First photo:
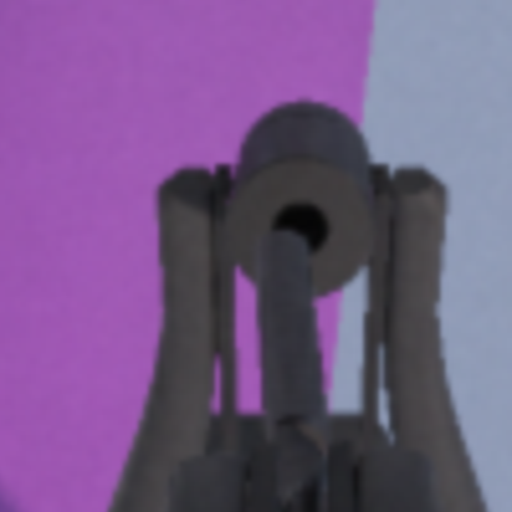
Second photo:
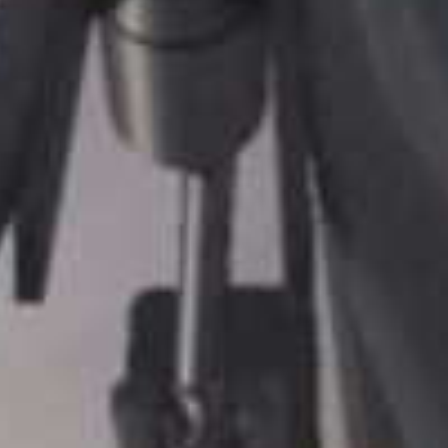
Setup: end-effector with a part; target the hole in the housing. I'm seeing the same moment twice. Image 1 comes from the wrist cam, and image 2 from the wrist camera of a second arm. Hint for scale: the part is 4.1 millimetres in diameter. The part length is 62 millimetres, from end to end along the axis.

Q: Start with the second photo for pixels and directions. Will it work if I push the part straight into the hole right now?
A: Not yet. Tilt the part's back end 4.2° right and 10.2° away from the camera, pivoting on its leading end. Shift the part 0.001 m left. Then guide it straight in.
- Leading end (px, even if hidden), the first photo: (281, 253)
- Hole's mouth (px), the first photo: (300, 229)
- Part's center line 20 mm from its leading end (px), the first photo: (293, 384)
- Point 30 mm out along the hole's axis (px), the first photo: (294, 340)
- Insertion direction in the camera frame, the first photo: [-0.03, -0.16, 0.99]
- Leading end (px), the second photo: (210, 155)
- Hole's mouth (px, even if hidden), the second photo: (188, 98)
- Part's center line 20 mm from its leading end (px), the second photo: (202, 311)
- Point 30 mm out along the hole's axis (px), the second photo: (202, 279)
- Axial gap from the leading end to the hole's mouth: 0.009 m
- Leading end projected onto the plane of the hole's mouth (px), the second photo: (206, 92)
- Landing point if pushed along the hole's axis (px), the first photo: (283, 222)

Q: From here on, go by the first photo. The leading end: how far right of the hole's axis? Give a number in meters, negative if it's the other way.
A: -0.001

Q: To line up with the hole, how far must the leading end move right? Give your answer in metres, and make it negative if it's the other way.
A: +0.001
